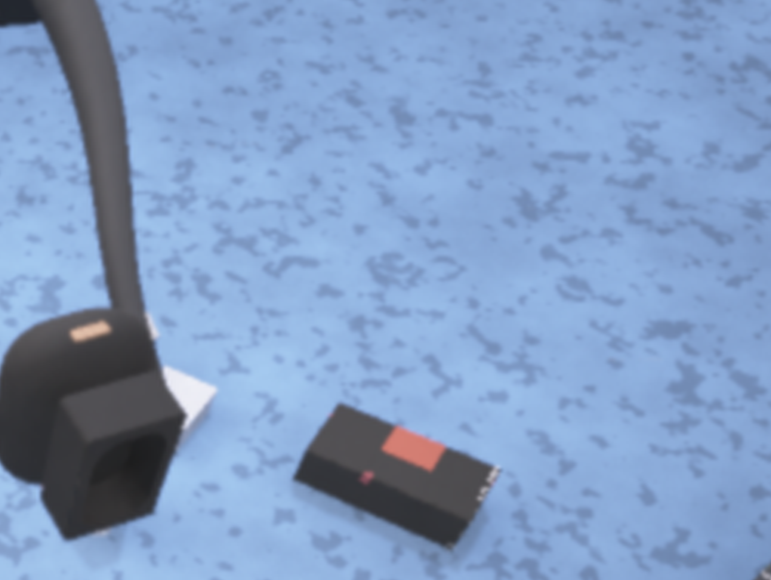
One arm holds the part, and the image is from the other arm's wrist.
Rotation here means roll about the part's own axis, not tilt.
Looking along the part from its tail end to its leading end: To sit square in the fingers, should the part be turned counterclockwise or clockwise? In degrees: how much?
counterclockwise, 6 deg
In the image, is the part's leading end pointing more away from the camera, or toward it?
toward
